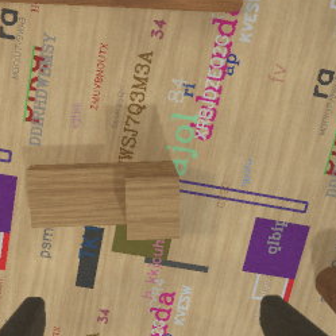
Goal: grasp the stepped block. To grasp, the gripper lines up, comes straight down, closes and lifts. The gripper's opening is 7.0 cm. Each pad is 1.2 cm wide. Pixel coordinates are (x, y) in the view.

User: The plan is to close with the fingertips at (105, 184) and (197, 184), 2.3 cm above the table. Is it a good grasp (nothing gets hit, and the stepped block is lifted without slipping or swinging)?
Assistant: Yes
